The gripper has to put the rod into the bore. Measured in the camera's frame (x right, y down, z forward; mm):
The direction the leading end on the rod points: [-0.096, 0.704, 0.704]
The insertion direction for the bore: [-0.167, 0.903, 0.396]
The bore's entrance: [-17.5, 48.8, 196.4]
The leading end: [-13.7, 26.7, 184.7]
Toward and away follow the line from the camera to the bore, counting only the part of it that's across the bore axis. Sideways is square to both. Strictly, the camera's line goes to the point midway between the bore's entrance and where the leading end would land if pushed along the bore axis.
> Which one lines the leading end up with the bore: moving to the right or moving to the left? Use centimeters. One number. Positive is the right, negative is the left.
+0.05
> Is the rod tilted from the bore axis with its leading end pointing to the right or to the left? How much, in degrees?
3 degrees right
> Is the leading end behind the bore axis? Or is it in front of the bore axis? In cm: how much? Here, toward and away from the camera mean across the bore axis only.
0.19 cm in front
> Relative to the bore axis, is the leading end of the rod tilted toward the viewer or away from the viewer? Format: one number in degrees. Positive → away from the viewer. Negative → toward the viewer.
+21
